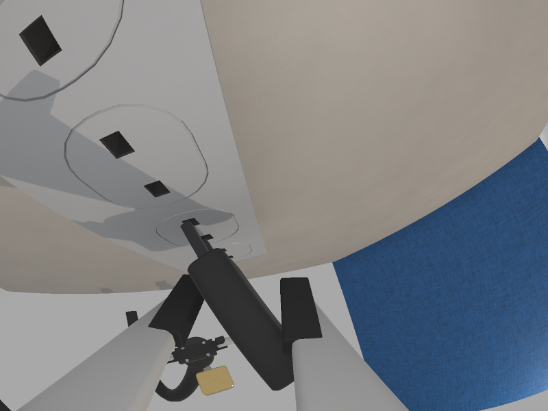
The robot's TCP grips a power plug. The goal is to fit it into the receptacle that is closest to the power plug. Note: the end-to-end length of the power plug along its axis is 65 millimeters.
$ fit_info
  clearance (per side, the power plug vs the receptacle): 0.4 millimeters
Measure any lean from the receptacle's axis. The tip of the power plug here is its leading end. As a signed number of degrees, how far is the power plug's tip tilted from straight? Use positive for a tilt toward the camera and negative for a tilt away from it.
-6.9°

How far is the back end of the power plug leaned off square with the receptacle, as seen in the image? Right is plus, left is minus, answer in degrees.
19.4°

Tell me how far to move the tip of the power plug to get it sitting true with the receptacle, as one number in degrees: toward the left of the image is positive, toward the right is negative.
-19.4°

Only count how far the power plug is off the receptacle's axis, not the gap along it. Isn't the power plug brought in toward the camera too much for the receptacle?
Yes

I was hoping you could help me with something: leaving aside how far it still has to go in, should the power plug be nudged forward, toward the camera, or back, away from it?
back

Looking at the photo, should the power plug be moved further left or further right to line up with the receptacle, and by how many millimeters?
Further right, 1.9 mm

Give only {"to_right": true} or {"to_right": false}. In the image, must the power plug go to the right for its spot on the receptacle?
{"to_right": true}
